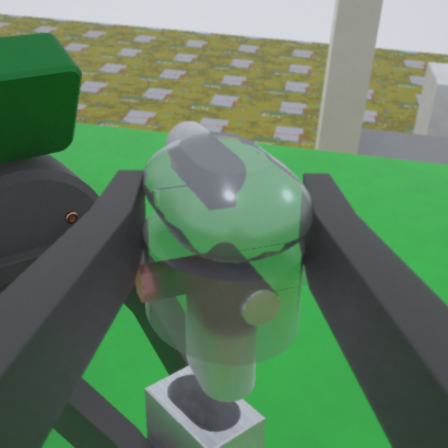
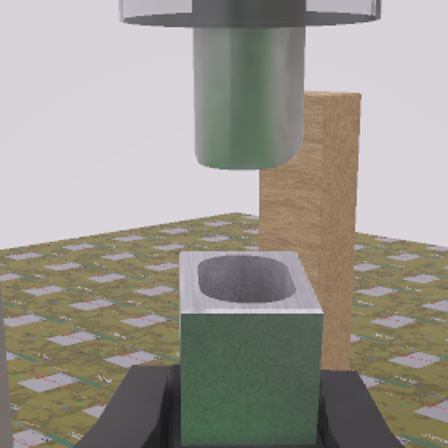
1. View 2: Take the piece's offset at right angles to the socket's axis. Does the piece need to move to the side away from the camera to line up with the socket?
No

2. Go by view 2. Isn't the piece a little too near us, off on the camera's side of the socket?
No
